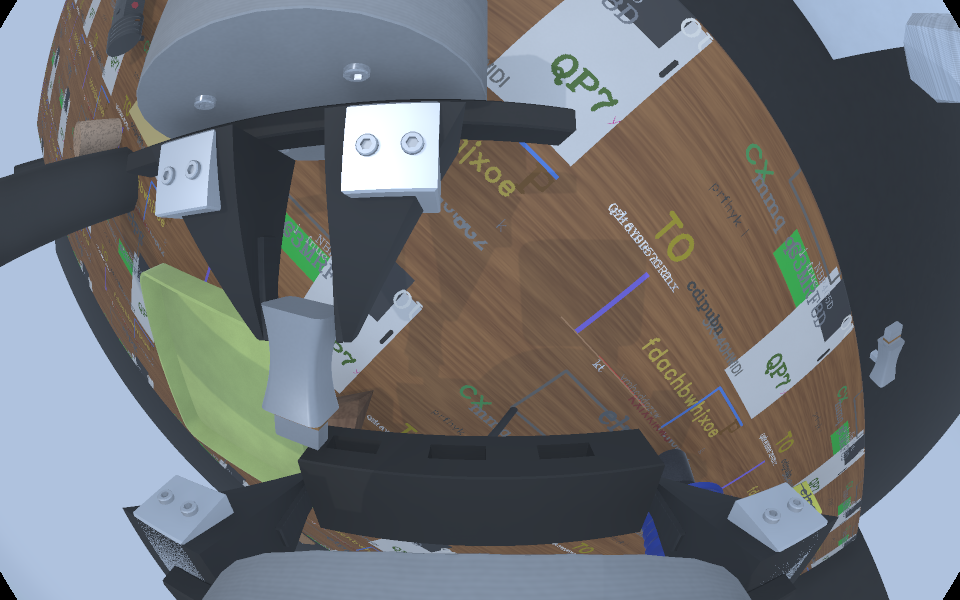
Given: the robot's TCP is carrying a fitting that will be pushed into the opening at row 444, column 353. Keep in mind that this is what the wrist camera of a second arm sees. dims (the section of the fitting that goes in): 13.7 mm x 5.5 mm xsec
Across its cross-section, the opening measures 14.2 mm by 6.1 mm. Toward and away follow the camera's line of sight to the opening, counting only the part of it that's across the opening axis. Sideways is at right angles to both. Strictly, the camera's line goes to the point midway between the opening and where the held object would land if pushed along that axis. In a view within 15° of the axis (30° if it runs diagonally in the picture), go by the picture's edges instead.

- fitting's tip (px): (301, 437)
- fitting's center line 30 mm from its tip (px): (302, 331)
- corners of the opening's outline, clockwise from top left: (333, 435), (382, 440), (376, 453), (325, 447)
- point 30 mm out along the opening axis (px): (337, 336)
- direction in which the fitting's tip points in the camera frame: [-0.19, 0.97, 0.15]
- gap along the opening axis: 1.5 mm
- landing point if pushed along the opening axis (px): (302, 442)

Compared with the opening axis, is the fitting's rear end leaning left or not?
no

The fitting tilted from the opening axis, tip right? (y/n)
no

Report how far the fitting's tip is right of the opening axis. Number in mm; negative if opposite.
-13.7

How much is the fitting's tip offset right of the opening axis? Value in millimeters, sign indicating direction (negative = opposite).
-13.7

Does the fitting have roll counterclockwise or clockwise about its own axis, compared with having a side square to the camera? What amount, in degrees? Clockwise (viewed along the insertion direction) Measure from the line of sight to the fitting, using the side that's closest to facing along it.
clockwise, 31.6°

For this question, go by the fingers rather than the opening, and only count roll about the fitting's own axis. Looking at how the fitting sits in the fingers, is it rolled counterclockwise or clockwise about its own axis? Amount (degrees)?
clockwise, 9.5°
